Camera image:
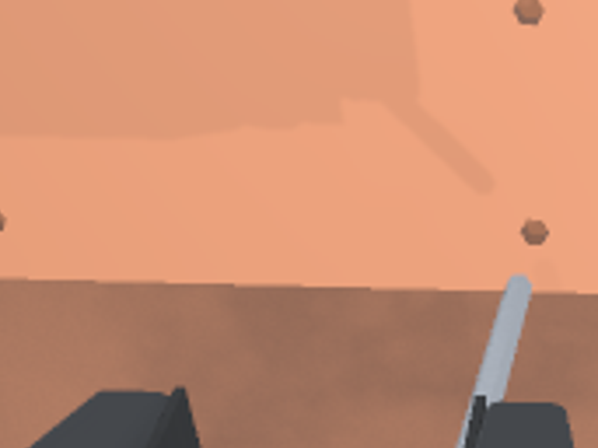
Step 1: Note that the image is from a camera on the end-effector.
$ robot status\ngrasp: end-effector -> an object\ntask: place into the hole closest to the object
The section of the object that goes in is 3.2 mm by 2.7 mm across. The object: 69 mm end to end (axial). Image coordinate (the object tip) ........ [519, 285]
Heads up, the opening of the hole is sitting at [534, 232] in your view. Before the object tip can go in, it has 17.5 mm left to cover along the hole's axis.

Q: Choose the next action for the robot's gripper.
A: It's lined up and straight, so slide it straight in.
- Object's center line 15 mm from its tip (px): [504, 338]
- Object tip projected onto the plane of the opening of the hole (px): [534, 232]
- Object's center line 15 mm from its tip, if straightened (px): [504, 338]
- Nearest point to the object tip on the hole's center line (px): [519, 285]
